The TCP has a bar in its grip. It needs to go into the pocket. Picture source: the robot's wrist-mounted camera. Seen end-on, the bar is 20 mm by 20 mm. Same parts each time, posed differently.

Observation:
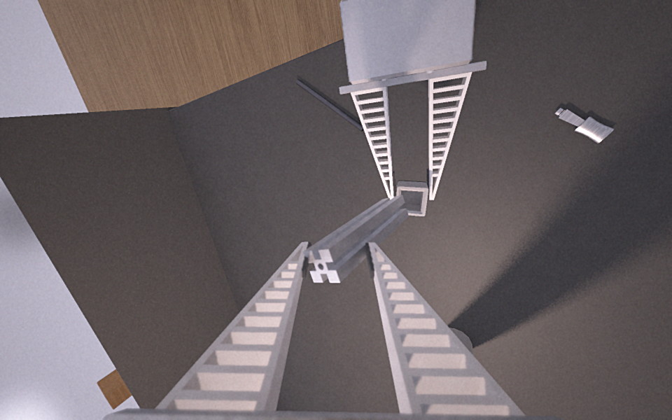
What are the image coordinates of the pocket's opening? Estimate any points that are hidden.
[411, 201]

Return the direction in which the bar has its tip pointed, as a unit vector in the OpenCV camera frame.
[0.56, -0.30, 0.77]

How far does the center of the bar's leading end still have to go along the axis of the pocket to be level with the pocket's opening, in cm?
Hard to tell from this far: about 0.40 to 3.10 cm. A closer look would help.

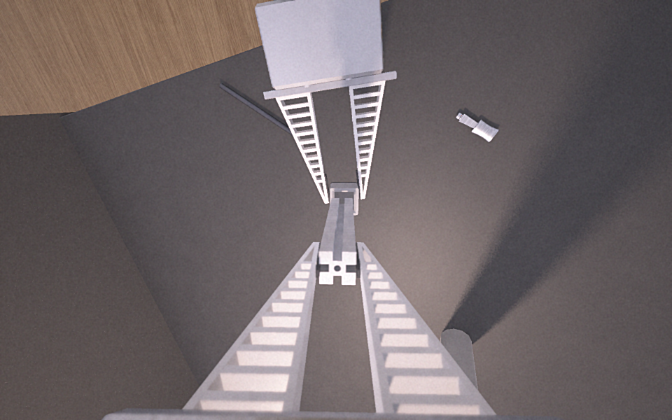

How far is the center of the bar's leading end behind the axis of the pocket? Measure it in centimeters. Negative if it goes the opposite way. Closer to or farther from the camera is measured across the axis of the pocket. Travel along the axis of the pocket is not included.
0.21

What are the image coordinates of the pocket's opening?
[344, 201]

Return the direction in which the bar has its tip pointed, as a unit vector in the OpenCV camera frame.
[0.05, -0.30, 0.95]

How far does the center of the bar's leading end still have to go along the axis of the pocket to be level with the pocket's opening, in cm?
Hard to tell from this far: about 0.00 to 2.40 cm. A closer look would help.

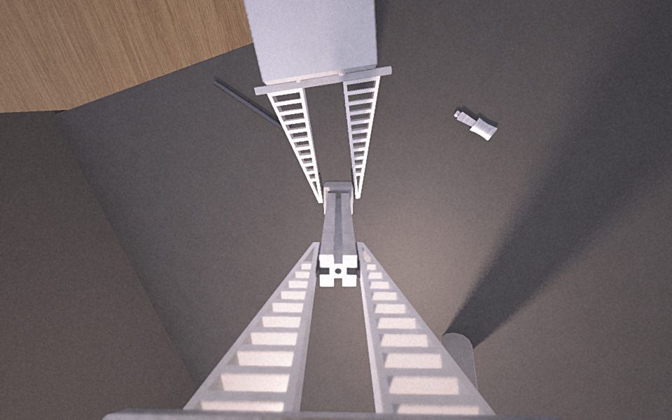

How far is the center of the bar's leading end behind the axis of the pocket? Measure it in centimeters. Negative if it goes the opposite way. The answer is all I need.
0.00

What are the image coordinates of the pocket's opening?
[338, 201]

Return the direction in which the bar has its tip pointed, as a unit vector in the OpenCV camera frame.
[0.02, -0.35, 0.93]

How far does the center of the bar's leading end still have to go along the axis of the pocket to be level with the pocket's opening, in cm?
Hard to tell from this far: about 0.00 to 1.70 cm. A closer look would help.

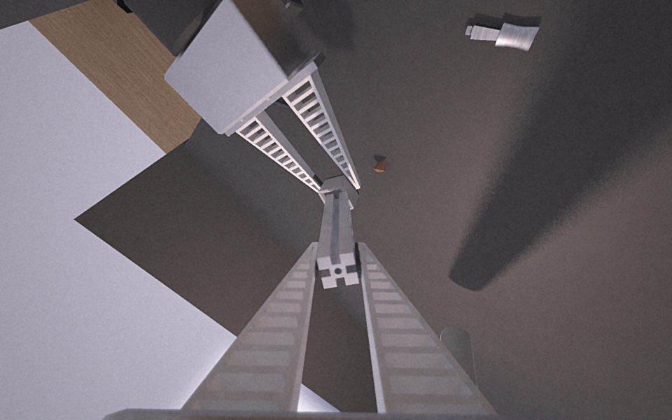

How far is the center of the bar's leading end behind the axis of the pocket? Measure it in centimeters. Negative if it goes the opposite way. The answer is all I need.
-0.49

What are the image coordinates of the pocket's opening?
[335, 200]

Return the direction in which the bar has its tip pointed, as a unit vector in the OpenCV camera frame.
[0.02, -0.35, 0.93]

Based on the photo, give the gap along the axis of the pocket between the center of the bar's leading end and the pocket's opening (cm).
0.71 cm

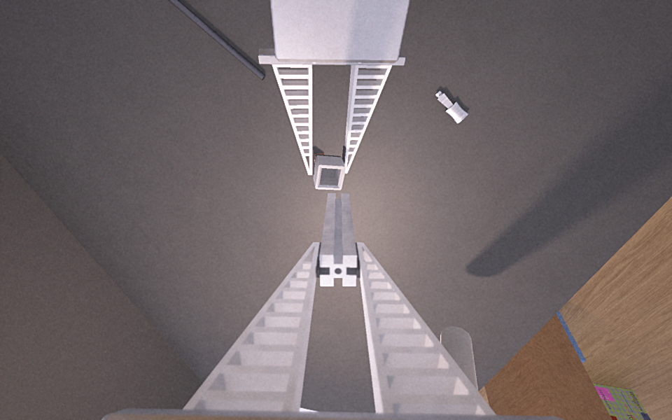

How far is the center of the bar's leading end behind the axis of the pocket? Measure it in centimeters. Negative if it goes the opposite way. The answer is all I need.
0.88

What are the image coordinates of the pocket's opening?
[330, 178]

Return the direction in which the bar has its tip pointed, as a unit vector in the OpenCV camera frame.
[0.02, -0.35, 0.93]

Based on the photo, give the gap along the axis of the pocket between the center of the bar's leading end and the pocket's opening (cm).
3.29 cm

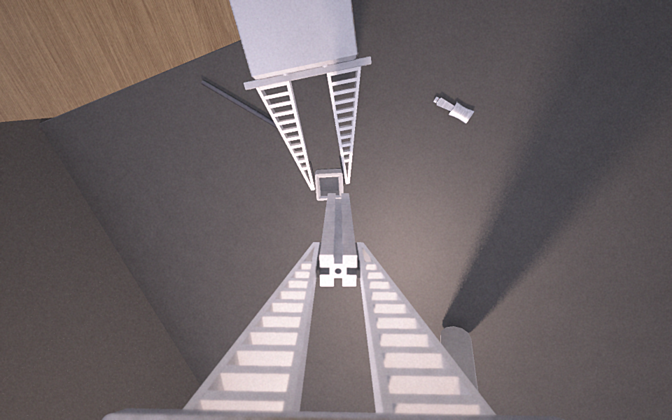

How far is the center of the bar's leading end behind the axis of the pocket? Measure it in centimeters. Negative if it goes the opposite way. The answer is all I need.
0.91

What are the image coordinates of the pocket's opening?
[329, 187]

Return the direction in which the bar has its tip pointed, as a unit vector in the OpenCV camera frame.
[0.02, -0.35, 0.93]

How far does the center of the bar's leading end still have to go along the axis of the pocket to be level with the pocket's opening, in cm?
Hard to tell from this far: about 1.00 to 3.80 cm. A closer look would help.

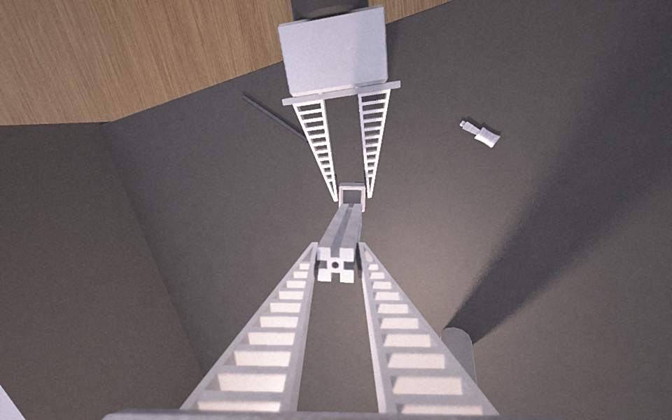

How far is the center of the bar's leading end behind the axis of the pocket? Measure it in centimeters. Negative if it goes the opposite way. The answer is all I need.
0.50

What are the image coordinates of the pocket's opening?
[352, 199]

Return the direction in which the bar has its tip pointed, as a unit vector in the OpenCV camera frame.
[0.15, -0.23, 0.96]

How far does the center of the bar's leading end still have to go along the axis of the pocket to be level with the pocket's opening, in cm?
Hard to tell from this far: about 1.80 to 4.80 cm. A closer look would help.
